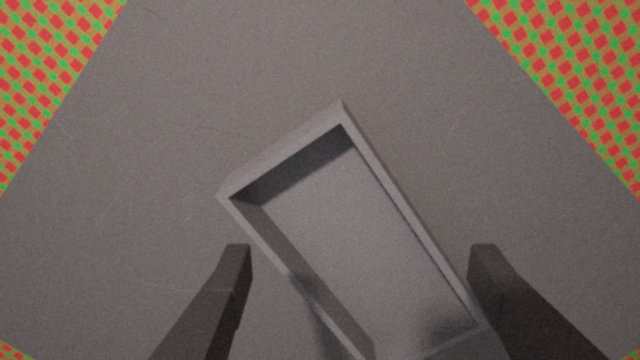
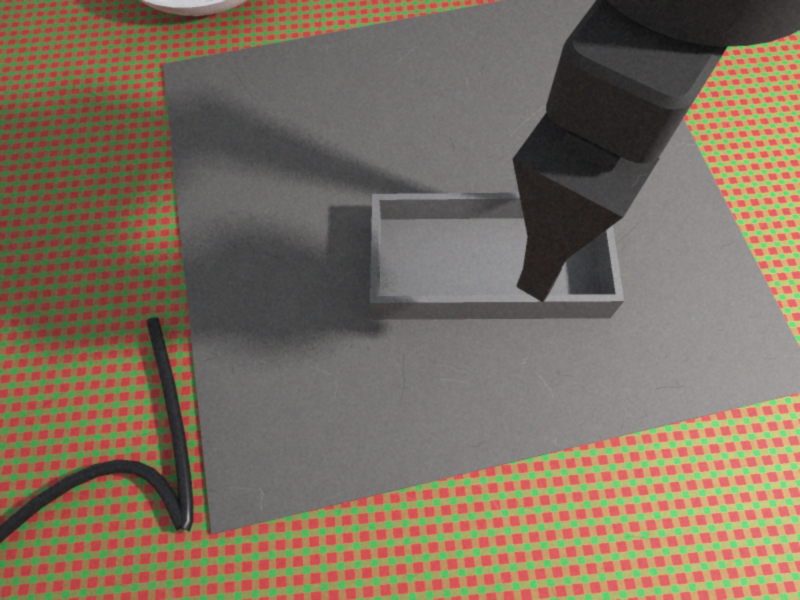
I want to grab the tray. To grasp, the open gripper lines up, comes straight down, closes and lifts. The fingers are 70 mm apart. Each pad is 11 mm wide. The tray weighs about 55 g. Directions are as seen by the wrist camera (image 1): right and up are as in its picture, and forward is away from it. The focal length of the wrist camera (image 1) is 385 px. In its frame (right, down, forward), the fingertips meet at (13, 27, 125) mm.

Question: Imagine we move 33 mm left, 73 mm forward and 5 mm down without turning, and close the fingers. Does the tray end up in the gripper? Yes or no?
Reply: Yes

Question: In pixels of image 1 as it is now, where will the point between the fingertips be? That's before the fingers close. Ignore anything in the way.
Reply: (280, 240)
